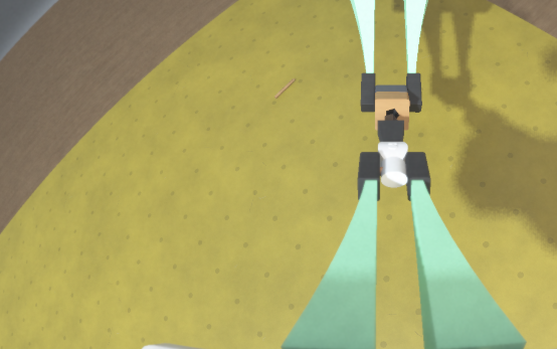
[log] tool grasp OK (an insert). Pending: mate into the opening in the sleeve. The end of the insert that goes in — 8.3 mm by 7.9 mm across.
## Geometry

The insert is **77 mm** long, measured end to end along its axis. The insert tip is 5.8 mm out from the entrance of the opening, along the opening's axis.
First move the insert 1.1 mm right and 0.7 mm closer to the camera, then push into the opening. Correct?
No. Swing the insert's back end 2° farther from the camera, pivoting on its tip. Then make that move, and slide it straight in.
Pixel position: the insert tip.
(390, 119)
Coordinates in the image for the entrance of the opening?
(392, 115)
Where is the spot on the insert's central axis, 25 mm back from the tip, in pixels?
(391, 135)
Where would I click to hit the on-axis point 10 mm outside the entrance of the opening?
(392, 121)
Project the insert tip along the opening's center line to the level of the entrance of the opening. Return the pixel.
(390, 116)
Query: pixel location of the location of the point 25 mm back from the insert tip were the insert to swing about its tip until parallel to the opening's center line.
(391, 136)
